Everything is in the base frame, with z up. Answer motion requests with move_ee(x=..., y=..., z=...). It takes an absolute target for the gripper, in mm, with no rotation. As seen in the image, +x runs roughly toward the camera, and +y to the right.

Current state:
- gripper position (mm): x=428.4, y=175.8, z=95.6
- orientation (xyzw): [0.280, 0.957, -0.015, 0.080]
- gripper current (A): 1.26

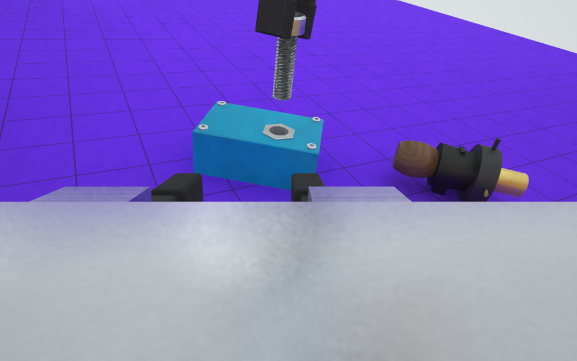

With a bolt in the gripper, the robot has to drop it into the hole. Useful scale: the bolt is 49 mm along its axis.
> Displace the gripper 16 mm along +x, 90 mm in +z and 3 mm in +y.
move_ee(x=444.4, y=178.8, z=185.6)
